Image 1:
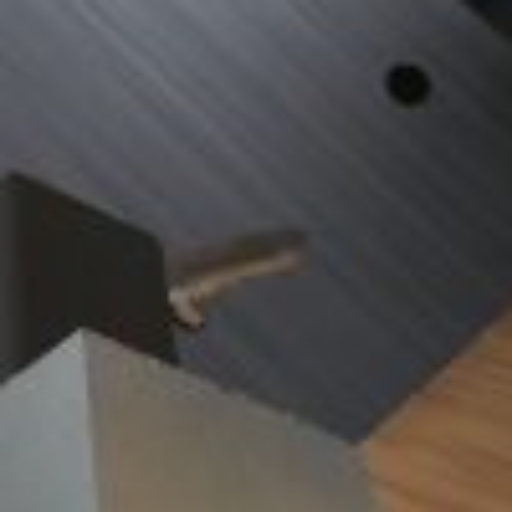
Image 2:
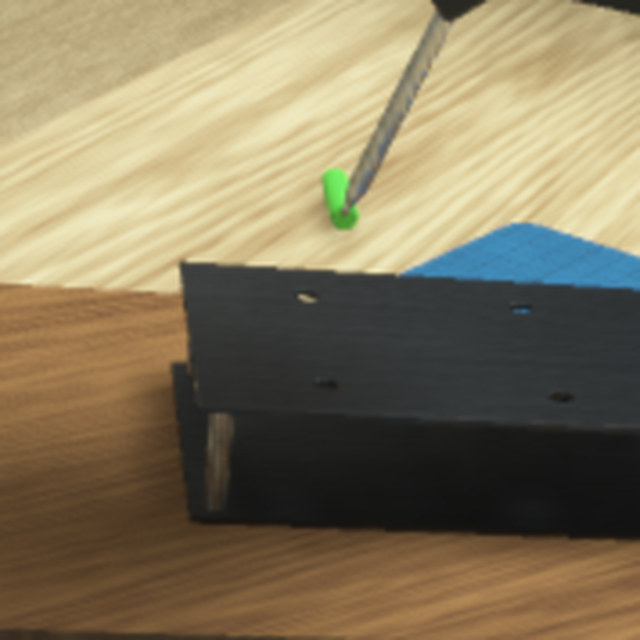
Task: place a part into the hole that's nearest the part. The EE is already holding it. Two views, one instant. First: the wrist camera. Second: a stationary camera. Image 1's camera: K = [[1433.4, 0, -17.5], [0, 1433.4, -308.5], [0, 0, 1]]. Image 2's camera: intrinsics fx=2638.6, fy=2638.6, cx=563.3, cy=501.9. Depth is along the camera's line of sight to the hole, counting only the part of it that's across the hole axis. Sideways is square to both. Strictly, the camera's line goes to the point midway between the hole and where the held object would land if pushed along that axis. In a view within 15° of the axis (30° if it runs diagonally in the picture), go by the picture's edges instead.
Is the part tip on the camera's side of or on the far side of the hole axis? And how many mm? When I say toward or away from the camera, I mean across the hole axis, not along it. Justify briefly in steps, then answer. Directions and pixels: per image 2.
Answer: Image 2: tip at (342, 216), hole at (328, 384)
Image 1: tip at (310, 234), hole at (407, 85)
Let g be the gap along the axis, d the offset away from image 2's camera, and s the offset to the right in image 2
s ≈ -0.6 mm
In image 2 it looks 35.0 mm out along the axis: 0.92 g + 0.4 d = 35.0
In image 1 it looks 20.0 mm out along the axis: 0.41 g + 0.85 d - 0.34 s = 20.0
Solving: g = 35.3 mm, d = 6.2 mm
Answer: far side, 6.2 mm

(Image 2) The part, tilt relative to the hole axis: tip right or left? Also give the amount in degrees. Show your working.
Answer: Tip at (342, 216)
30 mm back along its center line: (407, 90)
If it were straight, that would be at (357, 76)
The difference has a component of 51.1 px right
At about 4.94 px/mm, that's 51.1 / 4.94 = 10.3 mm
Its tail end leans asin(10.3 / 30) = 20° that way, so its tip points left
Answer: left, 20°
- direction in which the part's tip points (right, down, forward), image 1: [0.66, 0.12, 0.74]
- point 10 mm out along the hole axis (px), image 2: (332, 340)
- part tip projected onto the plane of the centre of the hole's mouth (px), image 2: (326, 372)
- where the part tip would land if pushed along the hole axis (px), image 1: (376, 114)

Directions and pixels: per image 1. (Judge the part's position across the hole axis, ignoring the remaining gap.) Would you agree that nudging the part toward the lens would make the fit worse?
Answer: No

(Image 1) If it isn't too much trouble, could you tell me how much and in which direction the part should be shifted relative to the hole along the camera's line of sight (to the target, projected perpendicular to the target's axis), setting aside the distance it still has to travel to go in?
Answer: 6.0 mm toward the camera

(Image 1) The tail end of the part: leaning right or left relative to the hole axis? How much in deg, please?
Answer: left, 19°

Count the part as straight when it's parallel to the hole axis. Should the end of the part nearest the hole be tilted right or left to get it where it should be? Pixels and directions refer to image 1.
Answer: left
